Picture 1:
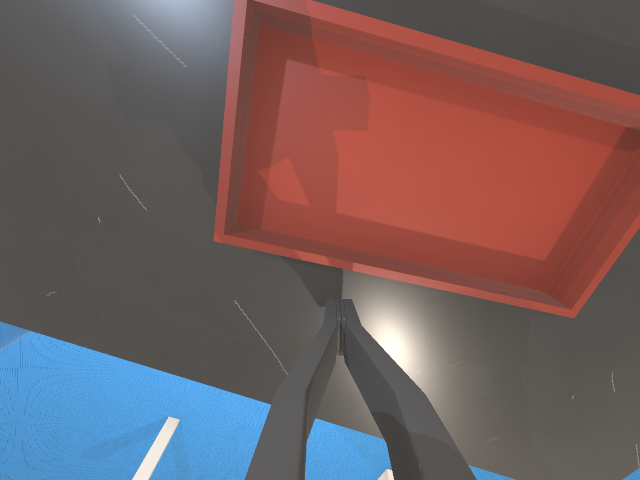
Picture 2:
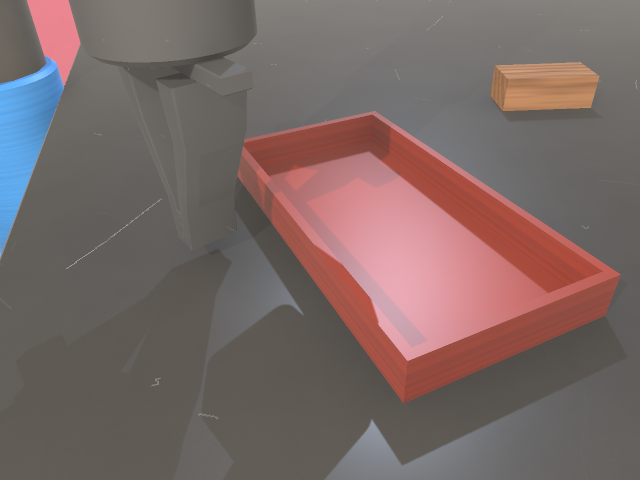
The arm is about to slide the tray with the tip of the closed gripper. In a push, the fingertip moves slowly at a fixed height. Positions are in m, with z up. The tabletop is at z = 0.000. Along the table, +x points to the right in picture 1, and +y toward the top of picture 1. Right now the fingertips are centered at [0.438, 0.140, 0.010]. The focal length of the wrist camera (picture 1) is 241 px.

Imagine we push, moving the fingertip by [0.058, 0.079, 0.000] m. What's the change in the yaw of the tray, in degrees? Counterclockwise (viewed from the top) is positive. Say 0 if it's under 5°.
18

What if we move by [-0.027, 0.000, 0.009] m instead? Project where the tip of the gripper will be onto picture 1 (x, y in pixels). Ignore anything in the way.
[284, 328]

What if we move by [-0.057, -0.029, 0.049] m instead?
[192, 462]

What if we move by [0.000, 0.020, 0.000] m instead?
[339, 283]
